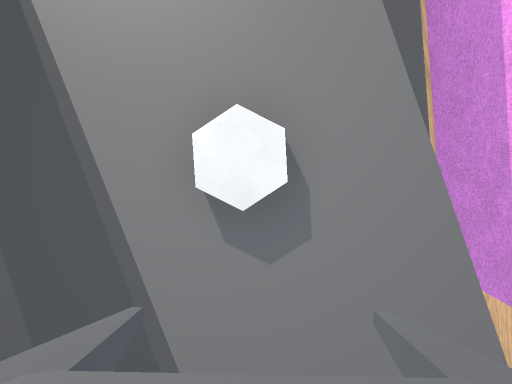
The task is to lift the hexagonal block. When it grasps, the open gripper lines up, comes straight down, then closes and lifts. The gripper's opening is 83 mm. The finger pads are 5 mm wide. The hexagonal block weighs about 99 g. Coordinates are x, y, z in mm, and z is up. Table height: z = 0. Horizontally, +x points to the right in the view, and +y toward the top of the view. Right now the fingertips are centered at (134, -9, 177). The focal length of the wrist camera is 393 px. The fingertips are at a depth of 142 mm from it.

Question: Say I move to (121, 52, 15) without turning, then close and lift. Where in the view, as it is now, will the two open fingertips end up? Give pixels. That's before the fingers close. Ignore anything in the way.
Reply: (187, 155) and (296, 157)

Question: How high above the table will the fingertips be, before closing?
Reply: 15 mm

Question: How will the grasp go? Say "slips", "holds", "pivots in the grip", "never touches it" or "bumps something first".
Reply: holds
